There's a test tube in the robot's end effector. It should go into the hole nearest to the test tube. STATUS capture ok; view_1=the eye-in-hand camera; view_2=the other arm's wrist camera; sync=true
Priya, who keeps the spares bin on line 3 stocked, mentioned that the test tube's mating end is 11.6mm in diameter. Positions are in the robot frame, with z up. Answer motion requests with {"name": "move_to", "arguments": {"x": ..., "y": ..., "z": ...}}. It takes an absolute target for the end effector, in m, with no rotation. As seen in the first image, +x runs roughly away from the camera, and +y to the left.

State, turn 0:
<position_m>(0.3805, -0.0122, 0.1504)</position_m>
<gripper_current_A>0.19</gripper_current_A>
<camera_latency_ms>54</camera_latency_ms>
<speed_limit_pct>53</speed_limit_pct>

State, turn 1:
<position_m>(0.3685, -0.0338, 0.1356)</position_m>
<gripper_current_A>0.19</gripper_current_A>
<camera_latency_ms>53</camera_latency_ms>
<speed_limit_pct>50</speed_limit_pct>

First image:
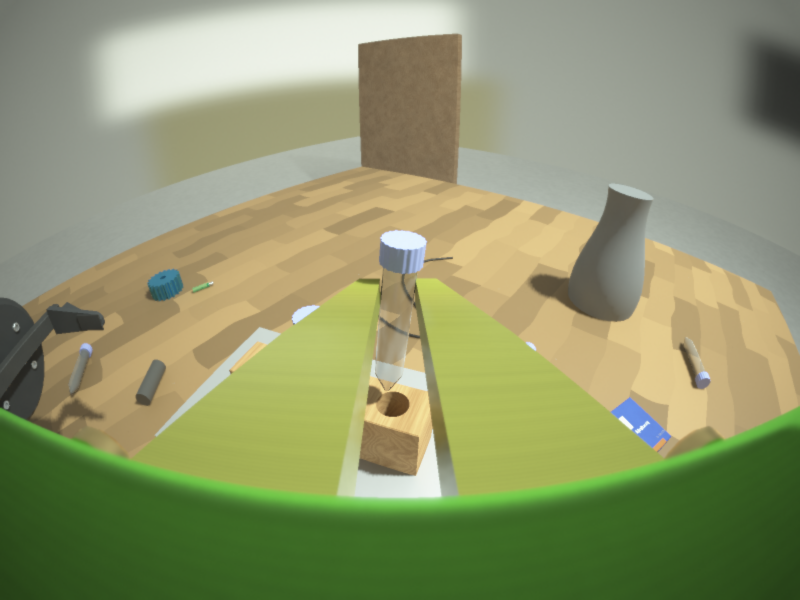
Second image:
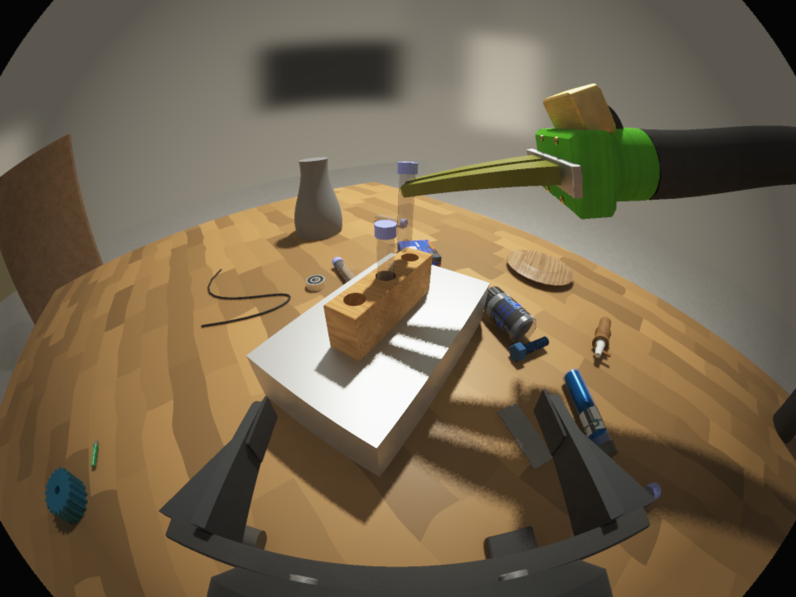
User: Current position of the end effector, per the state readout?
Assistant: (0.3685, -0.0338, 0.1356)
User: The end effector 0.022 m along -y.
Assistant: {"name": "move_to", "arguments": {"x": 0.3685, "y": -0.0558, "z": 0.1356}}
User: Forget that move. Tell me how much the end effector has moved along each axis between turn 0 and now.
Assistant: (-0.0120, -0.0216, -0.0148)
